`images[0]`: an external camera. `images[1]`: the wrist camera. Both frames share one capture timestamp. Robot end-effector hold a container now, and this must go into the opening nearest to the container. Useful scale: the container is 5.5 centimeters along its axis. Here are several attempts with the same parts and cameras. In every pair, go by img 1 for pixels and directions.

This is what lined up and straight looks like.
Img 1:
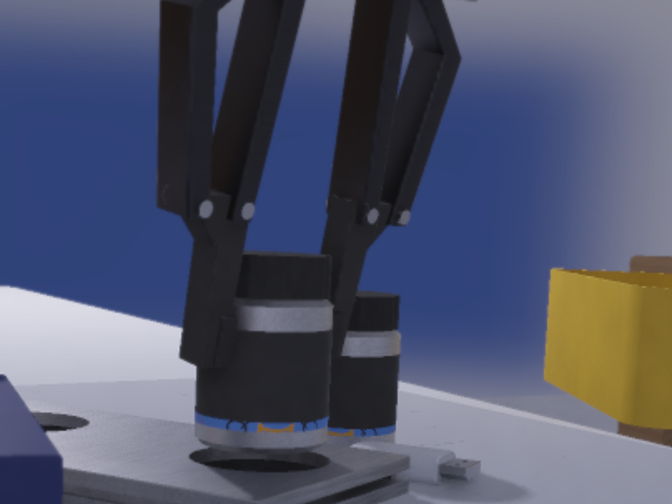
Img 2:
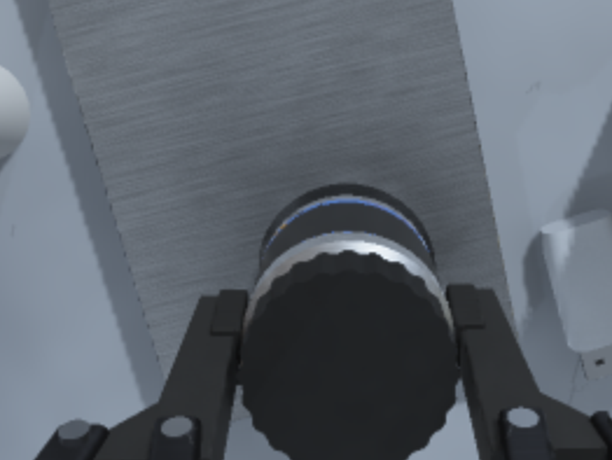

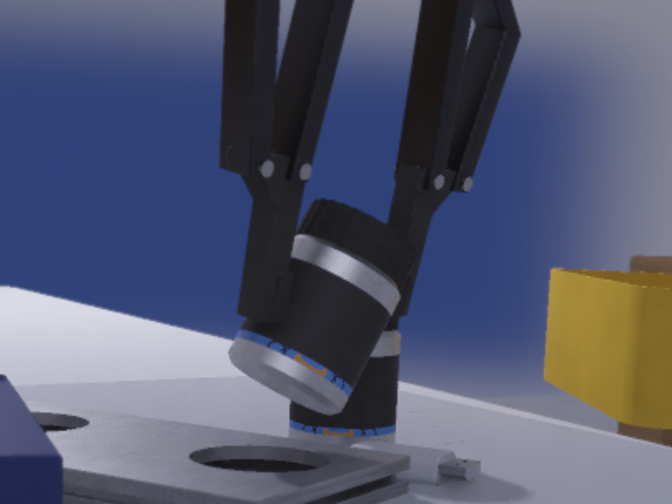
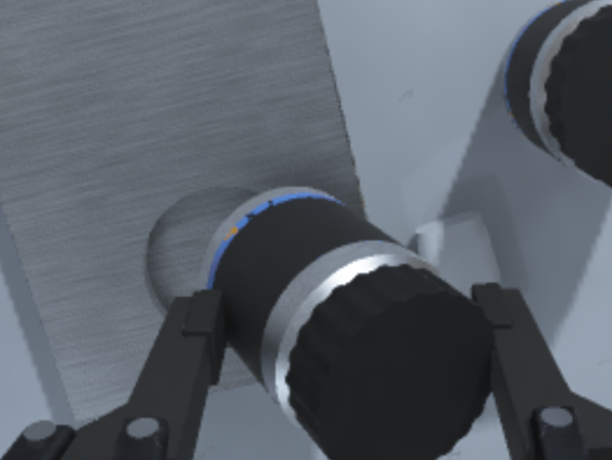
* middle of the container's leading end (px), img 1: (281, 387)

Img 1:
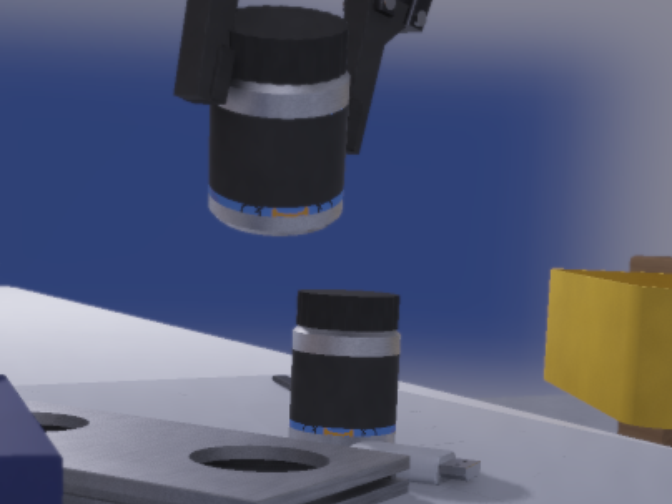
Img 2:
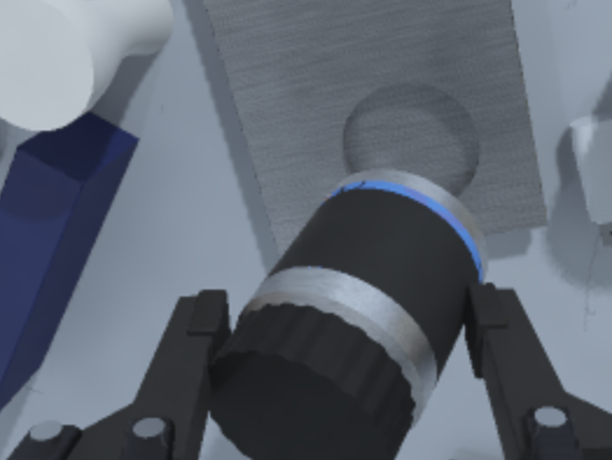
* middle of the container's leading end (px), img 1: (275, 212)
